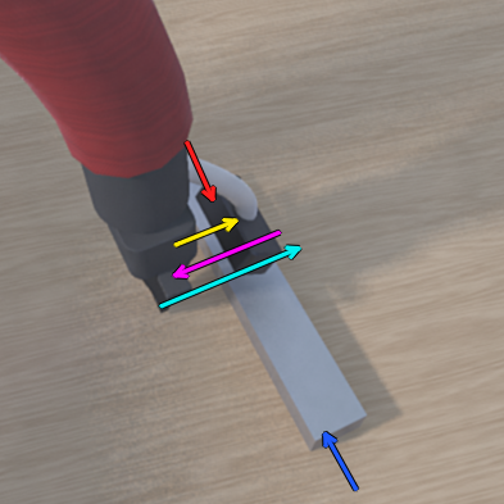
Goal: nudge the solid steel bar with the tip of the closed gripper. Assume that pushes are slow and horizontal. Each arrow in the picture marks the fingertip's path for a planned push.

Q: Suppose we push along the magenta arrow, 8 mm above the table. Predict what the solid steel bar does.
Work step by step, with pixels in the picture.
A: The push goes from (278, 232) to (175, 275).
In the picture, it goes mostly left.
The center of mass is at (260, 297).
The push's line passes above the center of mass.
Pushing left, above the center of mass, turns it counterclockwise.
Answer: It slides, and turns counterclockwise by about 35° (seen from above).
